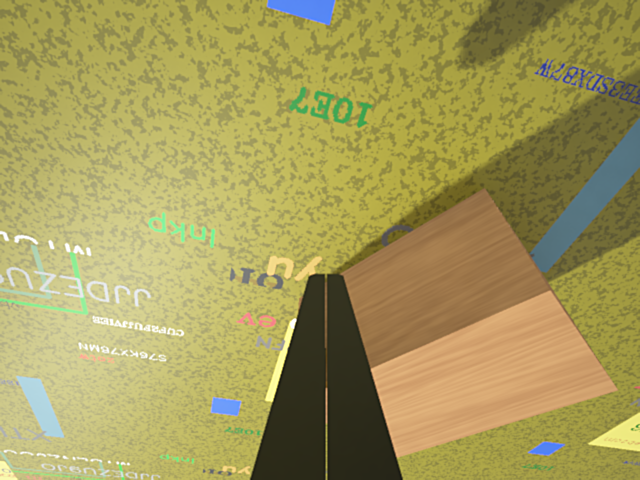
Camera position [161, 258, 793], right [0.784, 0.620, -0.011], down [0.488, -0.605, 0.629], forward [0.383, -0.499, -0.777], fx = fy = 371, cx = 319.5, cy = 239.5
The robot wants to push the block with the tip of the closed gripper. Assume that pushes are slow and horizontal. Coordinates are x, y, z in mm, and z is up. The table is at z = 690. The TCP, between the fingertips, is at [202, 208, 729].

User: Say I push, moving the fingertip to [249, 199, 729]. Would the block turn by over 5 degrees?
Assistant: No.

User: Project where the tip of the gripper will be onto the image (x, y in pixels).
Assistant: [428, 366]
